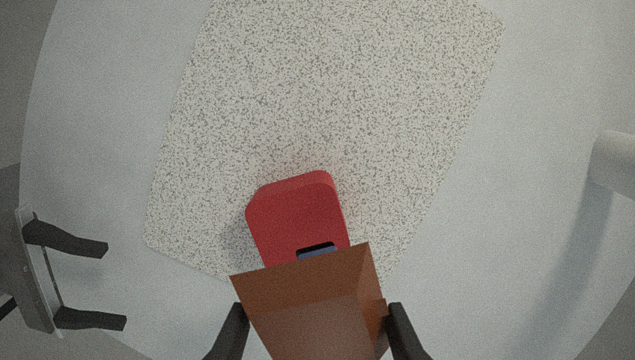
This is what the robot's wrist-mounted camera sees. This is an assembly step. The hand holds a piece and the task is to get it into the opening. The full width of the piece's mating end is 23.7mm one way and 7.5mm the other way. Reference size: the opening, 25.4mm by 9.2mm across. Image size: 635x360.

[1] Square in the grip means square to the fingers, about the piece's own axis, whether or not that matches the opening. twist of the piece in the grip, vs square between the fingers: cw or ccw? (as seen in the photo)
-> ccw

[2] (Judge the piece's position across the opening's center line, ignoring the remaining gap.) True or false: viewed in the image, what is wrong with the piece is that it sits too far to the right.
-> True

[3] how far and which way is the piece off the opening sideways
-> 1.5 mm right

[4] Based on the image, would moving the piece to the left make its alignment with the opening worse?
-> No

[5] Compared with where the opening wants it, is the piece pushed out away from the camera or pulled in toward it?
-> Pulled in

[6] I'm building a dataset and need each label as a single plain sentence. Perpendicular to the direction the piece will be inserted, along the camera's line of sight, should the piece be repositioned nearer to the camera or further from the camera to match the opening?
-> It should be repositioned further from the camera.
